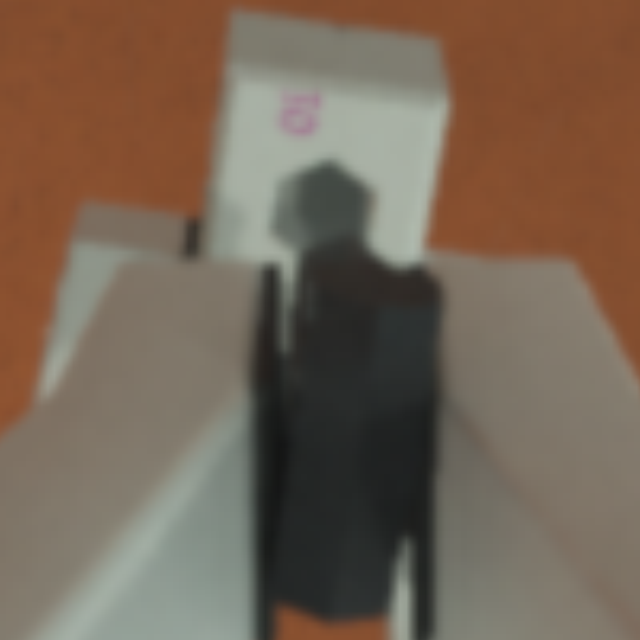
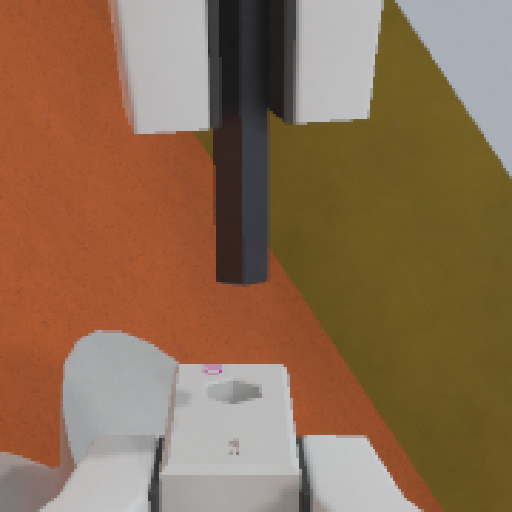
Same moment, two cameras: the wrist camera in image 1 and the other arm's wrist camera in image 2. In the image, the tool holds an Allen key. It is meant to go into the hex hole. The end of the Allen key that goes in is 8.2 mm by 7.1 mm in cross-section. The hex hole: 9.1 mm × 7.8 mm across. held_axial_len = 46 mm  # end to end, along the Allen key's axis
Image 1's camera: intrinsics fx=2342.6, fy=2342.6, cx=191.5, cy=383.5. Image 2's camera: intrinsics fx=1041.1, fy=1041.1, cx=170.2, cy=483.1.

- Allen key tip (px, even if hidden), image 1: (341, 283)
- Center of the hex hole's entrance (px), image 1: (321, 212)
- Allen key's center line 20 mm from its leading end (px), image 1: (340, 383)
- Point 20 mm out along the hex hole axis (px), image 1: (324, 300)
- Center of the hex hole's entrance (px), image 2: (232, 390)
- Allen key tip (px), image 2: (242, 279)
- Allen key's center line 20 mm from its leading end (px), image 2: (240, 129)
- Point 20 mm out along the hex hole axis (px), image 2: (233, 256)
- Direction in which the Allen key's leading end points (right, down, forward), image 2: [0.04, 0.88, 0.47]
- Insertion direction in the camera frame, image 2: [0.02, 0.88, 0.48]
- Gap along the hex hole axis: 16.7 mm
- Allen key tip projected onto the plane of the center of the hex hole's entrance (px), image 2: (241, 389)
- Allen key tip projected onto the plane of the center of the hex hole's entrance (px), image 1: (337, 211)
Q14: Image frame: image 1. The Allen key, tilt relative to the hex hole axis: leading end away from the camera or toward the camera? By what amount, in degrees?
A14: 1 degree away
